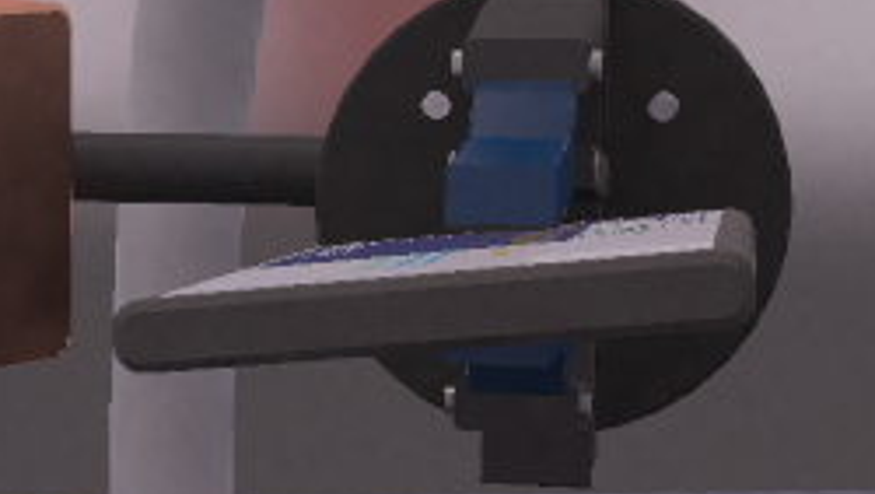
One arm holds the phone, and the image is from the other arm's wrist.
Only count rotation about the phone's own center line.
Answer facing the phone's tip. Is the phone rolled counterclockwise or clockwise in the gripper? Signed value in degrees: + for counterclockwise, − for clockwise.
7
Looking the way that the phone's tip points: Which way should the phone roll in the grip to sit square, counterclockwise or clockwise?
counterclockwise
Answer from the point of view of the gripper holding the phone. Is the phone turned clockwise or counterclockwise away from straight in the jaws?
clockwise
